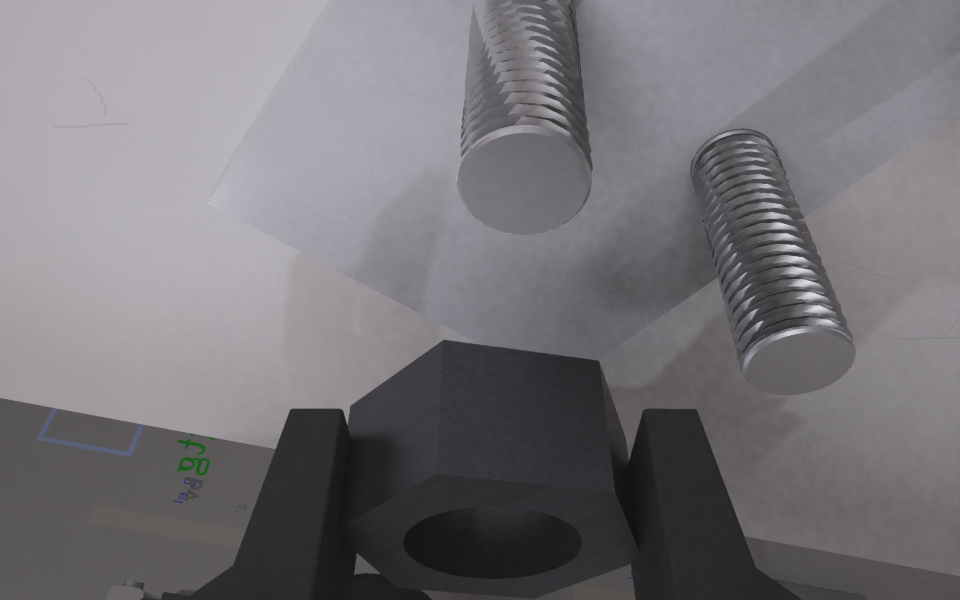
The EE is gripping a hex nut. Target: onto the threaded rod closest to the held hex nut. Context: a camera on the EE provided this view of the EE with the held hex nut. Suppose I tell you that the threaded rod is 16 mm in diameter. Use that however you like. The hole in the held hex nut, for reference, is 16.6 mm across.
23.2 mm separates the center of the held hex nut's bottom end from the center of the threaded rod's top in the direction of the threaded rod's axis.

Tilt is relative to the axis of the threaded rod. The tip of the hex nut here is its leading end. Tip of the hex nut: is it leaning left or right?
Left.
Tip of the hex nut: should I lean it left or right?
Right.
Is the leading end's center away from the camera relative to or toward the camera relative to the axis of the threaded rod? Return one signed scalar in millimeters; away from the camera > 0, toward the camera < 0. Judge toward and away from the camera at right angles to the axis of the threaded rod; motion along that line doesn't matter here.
+12.7
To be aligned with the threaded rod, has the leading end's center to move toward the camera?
Yes
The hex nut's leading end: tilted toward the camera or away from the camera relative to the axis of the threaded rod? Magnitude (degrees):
Toward, 2°
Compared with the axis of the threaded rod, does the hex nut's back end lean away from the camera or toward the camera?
Away
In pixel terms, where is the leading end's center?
(492, 420)
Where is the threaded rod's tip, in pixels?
(524, 186)
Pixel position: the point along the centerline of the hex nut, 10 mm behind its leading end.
(492, 509)
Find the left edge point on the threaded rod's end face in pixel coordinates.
(460, 186)
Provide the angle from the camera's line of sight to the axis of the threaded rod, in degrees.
38°
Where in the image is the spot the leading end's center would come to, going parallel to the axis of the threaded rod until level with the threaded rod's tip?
(497, 266)
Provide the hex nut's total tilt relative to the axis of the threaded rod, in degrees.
3°
